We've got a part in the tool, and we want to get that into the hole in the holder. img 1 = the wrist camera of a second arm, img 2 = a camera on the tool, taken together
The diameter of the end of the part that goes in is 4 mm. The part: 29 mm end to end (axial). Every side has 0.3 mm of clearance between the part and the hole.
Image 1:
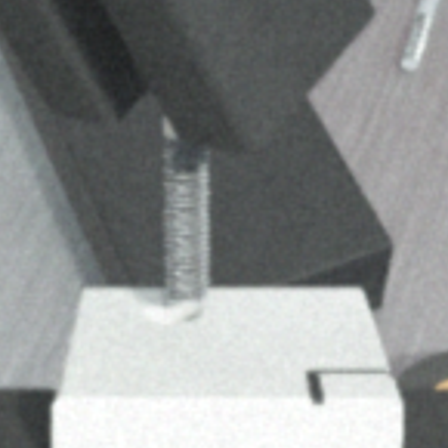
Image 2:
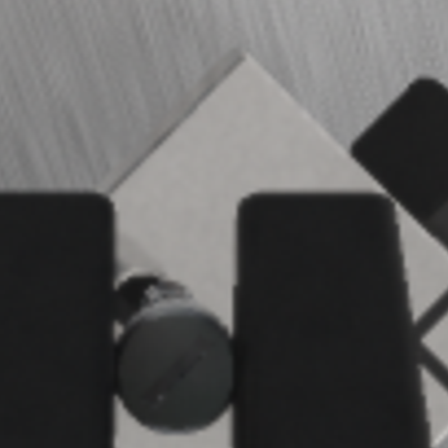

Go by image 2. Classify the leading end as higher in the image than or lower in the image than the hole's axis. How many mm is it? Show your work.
Leading end at x=168, y=307, hole at x=142, y=306
Gap along the axis ≈ 1.7 mm
Pushed straight in, it lands at x=168, y=304
Its miss has a component of 1.5 px up in the image
Scale that way ≈ 13.89 px/mm
Offset = 1.5 / 13.89 = 0.1 mm
Answer: Higher, 0.1 mm

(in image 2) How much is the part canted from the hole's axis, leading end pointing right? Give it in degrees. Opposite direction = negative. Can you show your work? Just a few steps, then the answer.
Leading end at x=168, y=307
20 mm back along its center line: x=173, y=348
If it were straight, that would be at x=173, y=348
The difference has a component of 0.0 px right
At about 15.78 px/mm, that's 0.0 / 15.78 = 0.0 mm
Its back end leans asin(0.0 / 20) = 0° that way
Answer: 0
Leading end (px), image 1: x=187, y=299
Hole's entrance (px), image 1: x=172, y=312
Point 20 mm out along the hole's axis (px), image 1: x=171, y=100
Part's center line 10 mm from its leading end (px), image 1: x=187, y=193
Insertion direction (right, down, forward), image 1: [0.00, 0.98, 0.22]
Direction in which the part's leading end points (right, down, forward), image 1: [0.00, 0.98, 0.22]
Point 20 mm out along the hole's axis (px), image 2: x=144, y=346
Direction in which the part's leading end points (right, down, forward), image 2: [-0.01, 0.08, 1.00]
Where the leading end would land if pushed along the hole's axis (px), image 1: x=187, y=317

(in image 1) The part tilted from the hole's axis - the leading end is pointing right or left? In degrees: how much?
0 degrees
